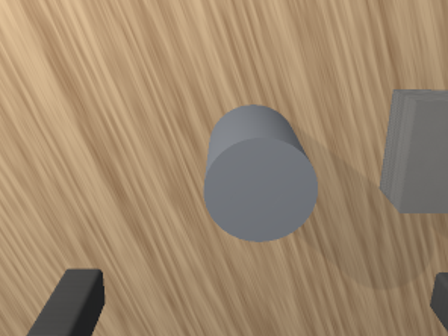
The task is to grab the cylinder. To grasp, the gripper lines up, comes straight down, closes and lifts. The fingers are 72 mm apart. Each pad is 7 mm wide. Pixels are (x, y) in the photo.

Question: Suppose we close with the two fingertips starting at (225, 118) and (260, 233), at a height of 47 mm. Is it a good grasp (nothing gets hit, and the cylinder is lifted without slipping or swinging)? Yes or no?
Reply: Yes
